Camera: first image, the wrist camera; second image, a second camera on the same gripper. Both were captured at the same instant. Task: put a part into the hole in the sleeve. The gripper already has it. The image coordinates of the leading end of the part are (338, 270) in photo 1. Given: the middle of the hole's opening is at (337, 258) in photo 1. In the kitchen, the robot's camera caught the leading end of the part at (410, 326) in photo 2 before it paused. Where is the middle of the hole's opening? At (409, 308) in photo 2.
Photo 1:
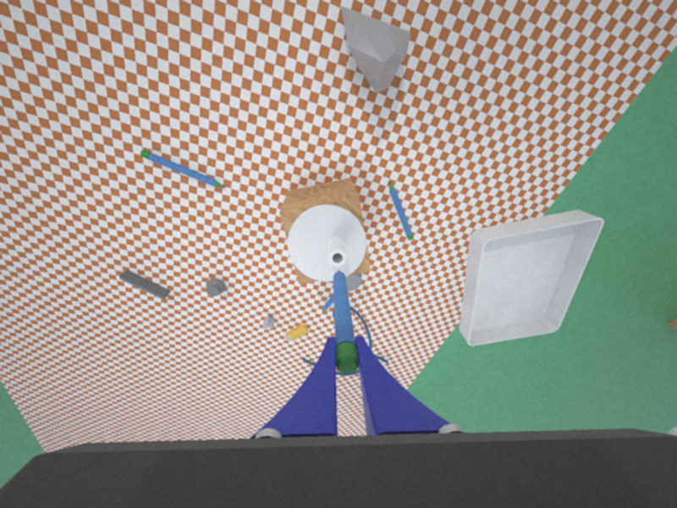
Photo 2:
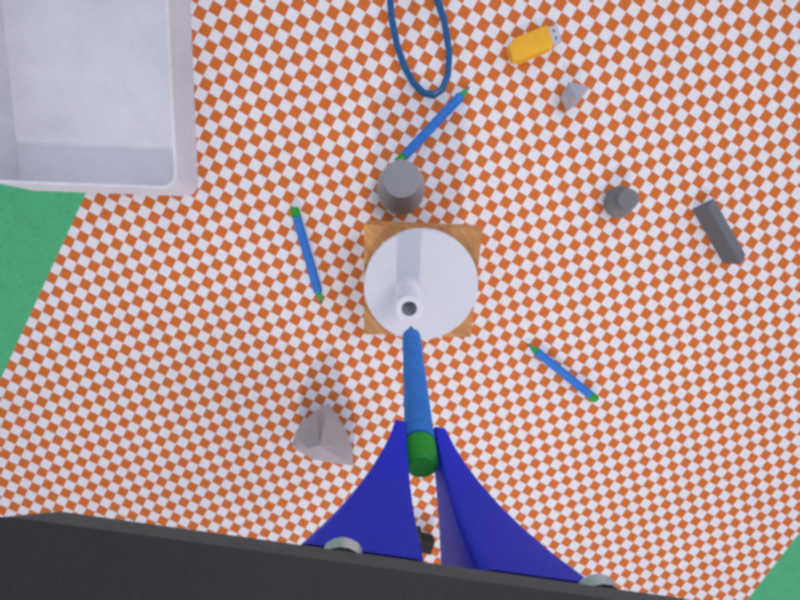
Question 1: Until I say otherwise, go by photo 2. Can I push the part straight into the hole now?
Yes. It's lined up and straight, so push it straight in.
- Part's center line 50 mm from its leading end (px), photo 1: (342, 307)
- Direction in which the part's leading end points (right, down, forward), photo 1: [-0.02, -0.33, 0.95]
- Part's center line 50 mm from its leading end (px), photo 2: (414, 380)
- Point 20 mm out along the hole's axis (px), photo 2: (410, 322)
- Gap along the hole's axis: 26.0 mm
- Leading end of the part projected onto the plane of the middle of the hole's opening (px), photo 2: (409, 309)
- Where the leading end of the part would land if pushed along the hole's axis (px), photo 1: (337, 258)
